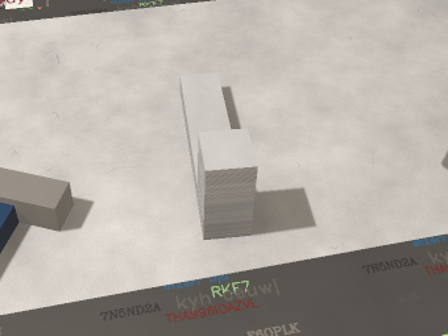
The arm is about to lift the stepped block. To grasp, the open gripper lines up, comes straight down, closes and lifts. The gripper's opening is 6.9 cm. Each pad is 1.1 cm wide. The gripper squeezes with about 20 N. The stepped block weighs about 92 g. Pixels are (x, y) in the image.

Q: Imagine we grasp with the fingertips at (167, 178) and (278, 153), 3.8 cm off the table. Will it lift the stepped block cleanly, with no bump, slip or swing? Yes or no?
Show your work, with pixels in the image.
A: Way in: clear.
The fingers overlap it by 2.2 cm from their tips.
Width at the pads: 3.0 cm
Once gripped, the pads press on it about 5° from head-on.
Weight: about 92 g
Center of mass: (216, 156), 2.5 cm horizontally from the middle of where it's gripped
The pads can hold that.
Answer: Yes
